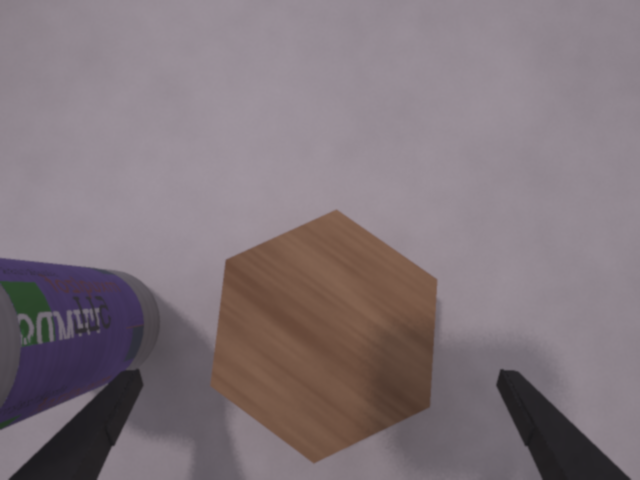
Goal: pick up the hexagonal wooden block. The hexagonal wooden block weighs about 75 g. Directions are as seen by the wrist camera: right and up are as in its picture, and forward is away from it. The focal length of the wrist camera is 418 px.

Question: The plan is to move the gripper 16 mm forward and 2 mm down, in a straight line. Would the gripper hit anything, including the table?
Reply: No.

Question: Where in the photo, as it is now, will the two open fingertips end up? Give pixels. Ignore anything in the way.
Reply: [163, 366] and [476, 366]

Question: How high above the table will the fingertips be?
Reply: 24 mm

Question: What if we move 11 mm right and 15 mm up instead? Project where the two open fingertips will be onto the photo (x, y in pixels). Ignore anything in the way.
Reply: [180, 325] and [536, 325]
